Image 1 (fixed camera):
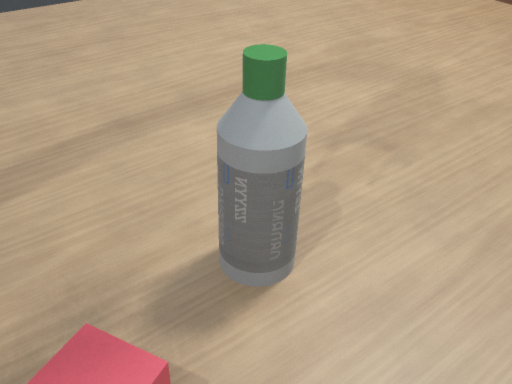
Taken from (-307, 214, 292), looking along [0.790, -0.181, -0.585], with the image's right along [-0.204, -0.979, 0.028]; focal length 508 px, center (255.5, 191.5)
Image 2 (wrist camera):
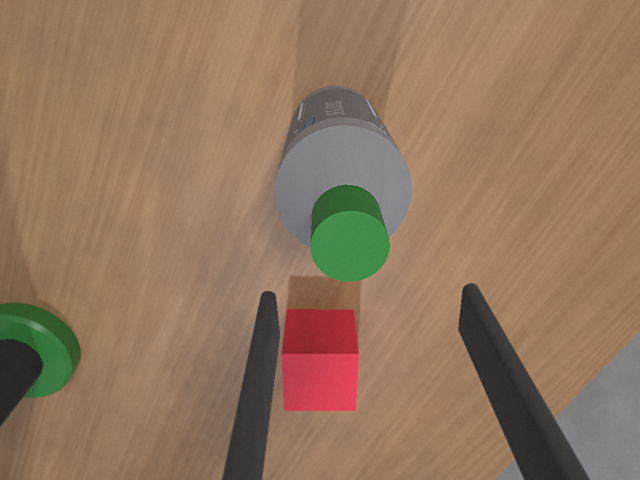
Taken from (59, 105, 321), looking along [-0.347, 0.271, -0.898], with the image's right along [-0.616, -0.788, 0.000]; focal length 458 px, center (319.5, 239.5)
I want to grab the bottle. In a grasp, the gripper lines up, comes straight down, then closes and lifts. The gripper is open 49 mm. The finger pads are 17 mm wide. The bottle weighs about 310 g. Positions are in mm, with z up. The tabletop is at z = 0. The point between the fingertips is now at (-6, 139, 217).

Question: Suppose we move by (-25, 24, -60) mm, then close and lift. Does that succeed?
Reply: No.

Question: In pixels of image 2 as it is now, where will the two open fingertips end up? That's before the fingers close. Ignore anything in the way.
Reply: (284, 297) and (399, 293)

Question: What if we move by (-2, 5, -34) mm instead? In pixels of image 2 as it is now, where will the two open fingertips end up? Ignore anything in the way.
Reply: (280, 267) and (422, 261)

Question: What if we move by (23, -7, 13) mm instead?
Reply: (233, 265) and (451, 256)

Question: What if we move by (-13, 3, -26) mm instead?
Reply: (303, 299) and (450, 293)
